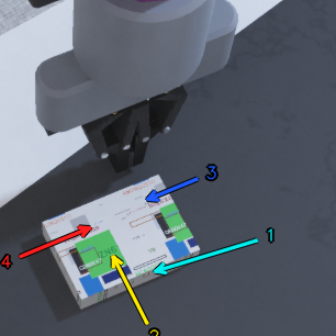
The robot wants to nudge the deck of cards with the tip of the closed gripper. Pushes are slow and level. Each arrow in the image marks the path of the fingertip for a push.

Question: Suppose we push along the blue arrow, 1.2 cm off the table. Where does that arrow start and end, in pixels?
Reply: From (196, 179) to (148, 199)

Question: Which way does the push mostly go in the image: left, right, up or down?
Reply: left

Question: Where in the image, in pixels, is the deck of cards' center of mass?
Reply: (120, 241)

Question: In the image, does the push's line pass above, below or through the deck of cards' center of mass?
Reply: Above it

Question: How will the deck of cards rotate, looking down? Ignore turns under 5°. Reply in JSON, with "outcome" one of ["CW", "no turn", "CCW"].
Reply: {"outcome": "CCW"}
